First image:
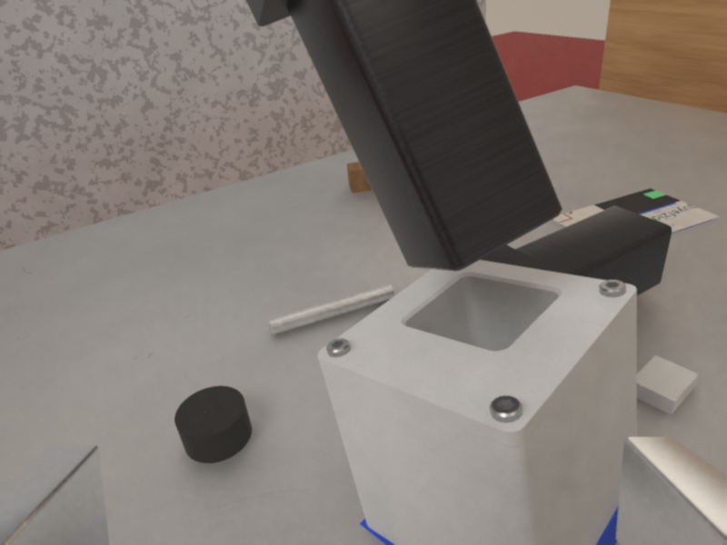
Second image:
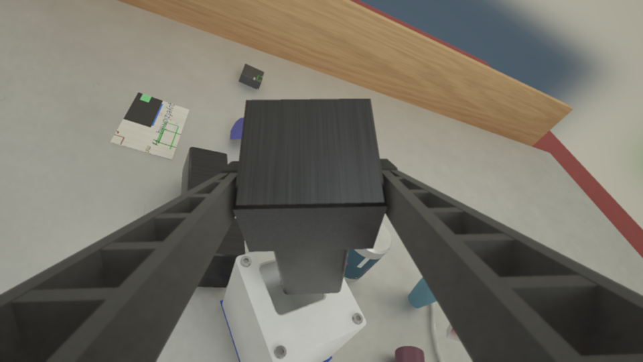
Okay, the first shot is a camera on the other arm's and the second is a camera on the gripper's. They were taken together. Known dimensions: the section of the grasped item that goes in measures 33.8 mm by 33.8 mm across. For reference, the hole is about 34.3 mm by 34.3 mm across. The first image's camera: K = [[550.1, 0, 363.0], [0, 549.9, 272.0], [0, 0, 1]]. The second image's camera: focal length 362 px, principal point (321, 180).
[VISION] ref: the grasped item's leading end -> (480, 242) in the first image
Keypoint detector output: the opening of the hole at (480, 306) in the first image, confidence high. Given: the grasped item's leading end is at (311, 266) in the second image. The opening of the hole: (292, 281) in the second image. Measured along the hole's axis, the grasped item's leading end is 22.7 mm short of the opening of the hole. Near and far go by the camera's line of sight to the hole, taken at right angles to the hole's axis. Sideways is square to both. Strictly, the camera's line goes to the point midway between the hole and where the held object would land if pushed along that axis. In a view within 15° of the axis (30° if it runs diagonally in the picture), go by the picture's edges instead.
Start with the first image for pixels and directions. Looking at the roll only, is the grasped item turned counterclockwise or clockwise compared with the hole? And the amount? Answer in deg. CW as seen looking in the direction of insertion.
Clockwise, 23.8°

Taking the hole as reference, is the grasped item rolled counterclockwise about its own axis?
No

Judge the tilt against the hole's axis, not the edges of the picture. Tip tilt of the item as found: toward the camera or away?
As found, the tip is tilted 11.9° toward the camera.

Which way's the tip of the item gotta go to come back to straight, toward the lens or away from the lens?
Away

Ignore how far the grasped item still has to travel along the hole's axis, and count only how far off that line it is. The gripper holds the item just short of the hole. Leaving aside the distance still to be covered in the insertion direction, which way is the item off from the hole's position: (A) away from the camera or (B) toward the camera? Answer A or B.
B
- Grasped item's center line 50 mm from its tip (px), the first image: (403, 67)
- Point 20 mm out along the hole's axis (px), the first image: (471, 245)
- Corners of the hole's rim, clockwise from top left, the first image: (400, 322), (464, 272), (562, 290), (501, 351)
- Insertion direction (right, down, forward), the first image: [0.21, 0.89, 0.41]
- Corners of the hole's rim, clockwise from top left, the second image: (258, 265), (304, 251), (326, 297), (278, 315)
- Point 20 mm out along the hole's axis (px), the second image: (301, 266)
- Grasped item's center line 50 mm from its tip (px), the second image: (311, 228)
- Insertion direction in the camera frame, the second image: [-0.32, 0.64, 0.70]
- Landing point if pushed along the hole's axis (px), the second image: (301, 282)
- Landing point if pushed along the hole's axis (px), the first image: (490, 314)
